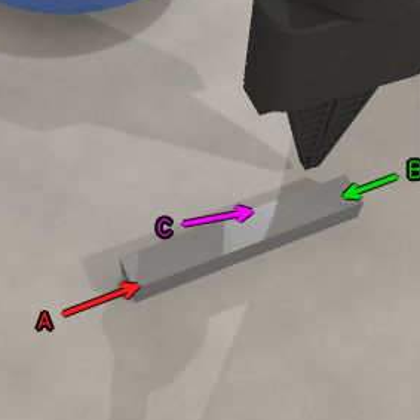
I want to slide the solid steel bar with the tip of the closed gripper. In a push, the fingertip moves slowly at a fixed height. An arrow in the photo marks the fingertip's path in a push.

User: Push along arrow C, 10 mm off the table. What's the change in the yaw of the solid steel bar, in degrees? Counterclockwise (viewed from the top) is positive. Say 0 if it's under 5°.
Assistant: 0
